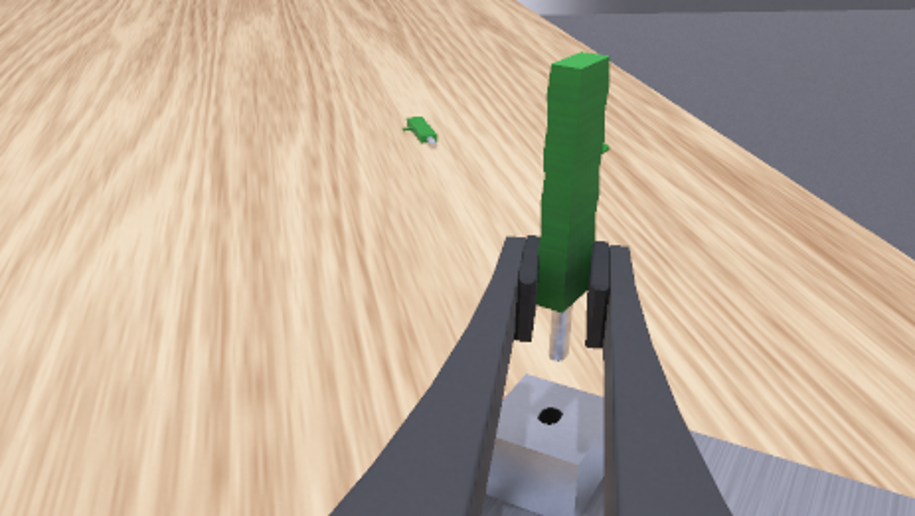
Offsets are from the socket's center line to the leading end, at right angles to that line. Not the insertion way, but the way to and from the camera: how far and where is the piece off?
4.1 mm too far from the camera

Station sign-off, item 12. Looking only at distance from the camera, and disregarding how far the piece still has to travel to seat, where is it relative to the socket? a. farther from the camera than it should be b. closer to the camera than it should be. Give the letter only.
a

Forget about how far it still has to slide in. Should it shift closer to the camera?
Yes

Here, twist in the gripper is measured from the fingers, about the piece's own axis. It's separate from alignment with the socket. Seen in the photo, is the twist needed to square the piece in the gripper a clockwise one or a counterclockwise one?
It's a counterclockwise twist.
